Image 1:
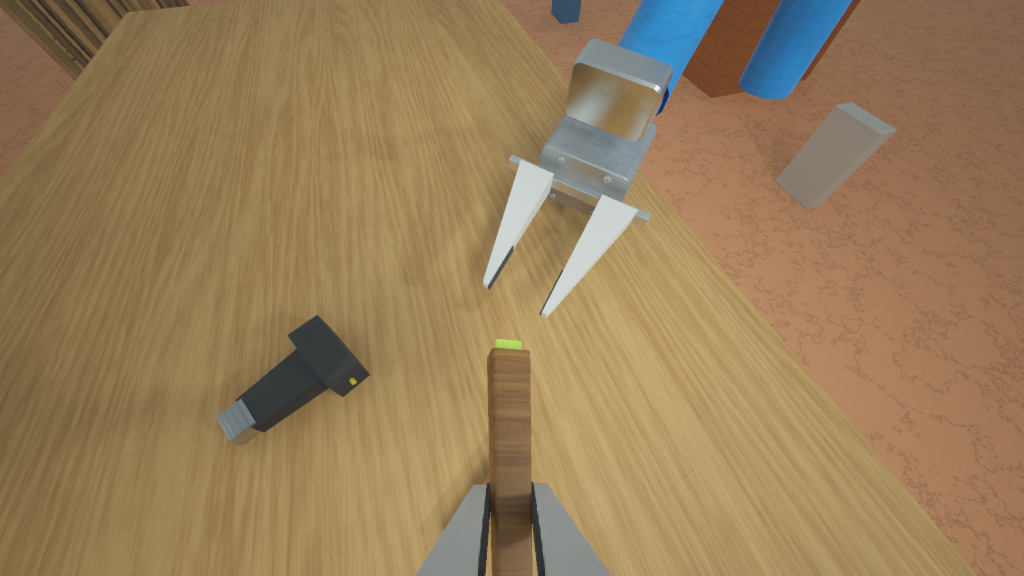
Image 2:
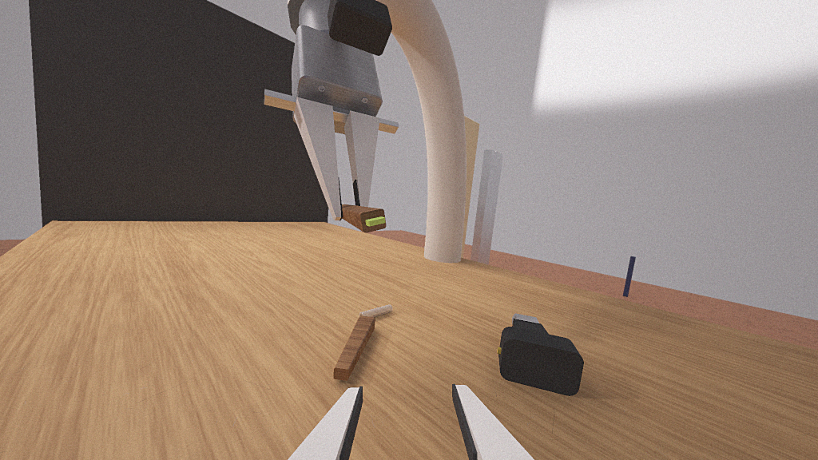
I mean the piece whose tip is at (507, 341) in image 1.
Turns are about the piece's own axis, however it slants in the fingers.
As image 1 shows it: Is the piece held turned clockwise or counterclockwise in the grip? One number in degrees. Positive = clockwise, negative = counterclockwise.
14

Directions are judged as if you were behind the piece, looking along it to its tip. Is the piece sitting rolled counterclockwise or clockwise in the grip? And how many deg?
clockwise, 14°
